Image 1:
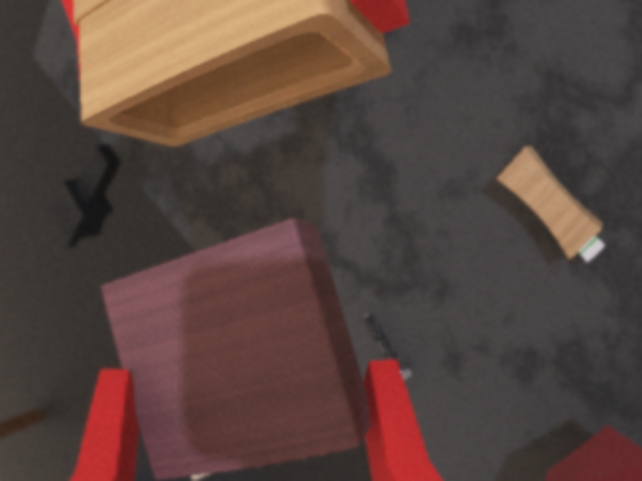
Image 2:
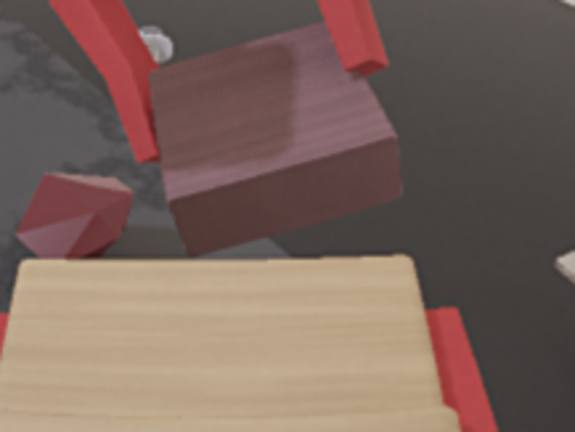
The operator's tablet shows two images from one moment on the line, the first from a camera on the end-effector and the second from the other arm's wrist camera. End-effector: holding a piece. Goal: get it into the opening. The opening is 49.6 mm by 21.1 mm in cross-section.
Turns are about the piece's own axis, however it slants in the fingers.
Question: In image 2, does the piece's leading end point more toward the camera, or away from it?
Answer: toward
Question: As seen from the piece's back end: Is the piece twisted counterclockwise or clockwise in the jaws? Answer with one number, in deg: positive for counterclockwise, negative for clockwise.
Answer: 22
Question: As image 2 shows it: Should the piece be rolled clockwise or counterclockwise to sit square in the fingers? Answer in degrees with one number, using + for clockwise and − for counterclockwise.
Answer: -22
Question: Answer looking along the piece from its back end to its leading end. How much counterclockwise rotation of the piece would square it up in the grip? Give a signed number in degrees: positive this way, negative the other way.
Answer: -22
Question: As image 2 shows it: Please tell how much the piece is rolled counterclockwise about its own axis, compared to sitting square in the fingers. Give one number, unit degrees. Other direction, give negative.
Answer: -22
